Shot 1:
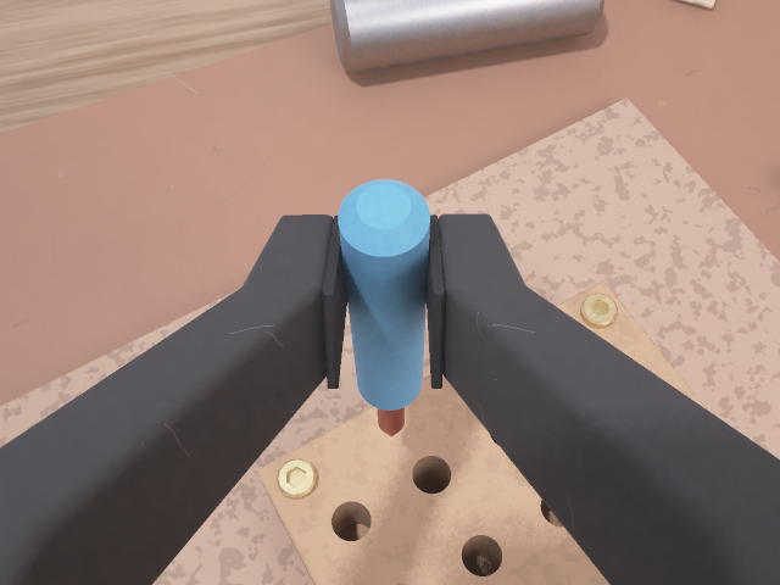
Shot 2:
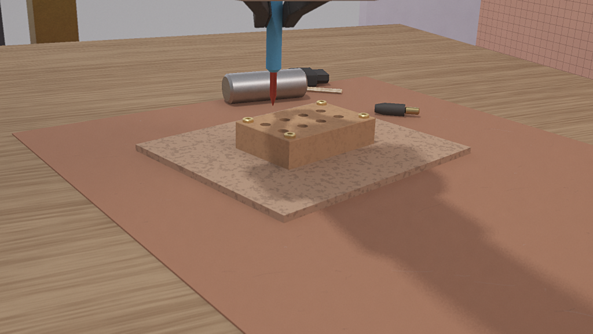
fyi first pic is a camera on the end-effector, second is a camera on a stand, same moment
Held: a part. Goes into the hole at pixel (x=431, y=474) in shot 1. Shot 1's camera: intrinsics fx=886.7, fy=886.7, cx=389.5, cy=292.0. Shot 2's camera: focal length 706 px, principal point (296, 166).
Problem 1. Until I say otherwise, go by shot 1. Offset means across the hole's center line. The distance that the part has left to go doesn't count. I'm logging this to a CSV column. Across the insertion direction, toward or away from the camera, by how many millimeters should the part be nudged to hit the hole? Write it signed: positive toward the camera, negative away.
4.2
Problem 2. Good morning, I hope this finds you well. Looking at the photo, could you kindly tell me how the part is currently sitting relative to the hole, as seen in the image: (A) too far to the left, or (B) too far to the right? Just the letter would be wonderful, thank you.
A
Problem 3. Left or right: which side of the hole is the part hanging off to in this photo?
left
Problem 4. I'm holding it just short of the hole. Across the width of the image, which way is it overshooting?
To the left.
